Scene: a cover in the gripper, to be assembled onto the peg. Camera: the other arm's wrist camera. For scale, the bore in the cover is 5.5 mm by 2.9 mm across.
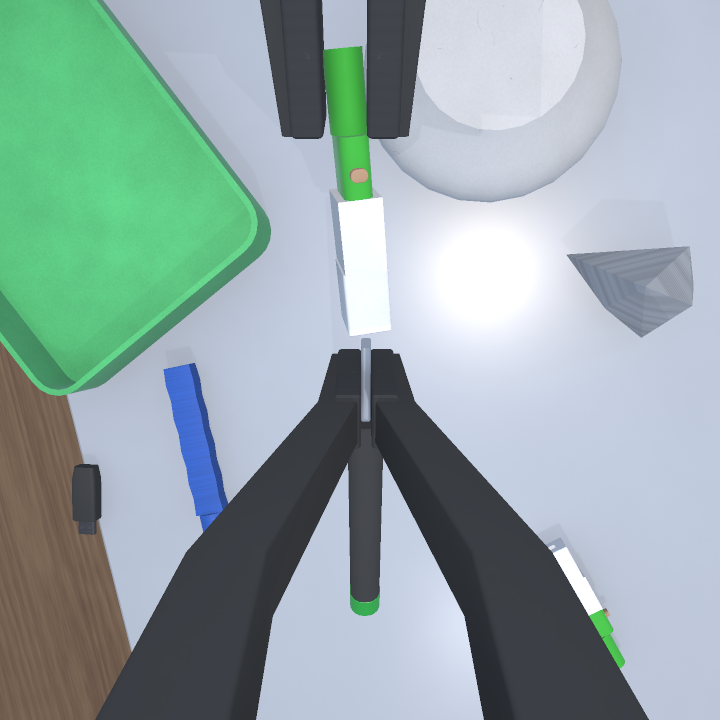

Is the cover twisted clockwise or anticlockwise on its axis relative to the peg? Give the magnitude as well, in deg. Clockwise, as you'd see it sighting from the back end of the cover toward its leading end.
10 degrees anticlockwise
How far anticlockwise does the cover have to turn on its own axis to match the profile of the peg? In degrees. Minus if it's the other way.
-10
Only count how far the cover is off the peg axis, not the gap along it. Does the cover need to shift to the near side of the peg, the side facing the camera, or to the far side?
far
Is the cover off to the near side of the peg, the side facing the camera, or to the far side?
near
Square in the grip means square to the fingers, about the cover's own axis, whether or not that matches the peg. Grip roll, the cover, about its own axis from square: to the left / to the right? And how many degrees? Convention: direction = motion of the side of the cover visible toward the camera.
10 degrees right
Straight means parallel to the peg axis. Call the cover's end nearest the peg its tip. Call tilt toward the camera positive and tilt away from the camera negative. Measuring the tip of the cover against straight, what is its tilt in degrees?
+3°
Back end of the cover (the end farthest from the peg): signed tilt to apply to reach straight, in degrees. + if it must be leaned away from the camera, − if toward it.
-3°
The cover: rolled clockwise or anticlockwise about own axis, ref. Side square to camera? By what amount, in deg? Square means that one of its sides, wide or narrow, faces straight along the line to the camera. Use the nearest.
8 degrees anticlockwise
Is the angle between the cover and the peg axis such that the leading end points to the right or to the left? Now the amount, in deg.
5 degrees right
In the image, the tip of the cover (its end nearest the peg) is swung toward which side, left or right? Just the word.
right
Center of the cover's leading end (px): (366, 323)
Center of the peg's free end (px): (366, 342)
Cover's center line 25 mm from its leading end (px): (357, 220)
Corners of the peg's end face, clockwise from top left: (361, 338), (370, 338), (371, 348), (361, 348)
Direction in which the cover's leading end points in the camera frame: [0.08, 0.87, 0.49]
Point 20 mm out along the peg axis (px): (366, 270)
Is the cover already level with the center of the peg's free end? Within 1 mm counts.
No
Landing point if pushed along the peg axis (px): (365, 351)
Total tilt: 6 degrees
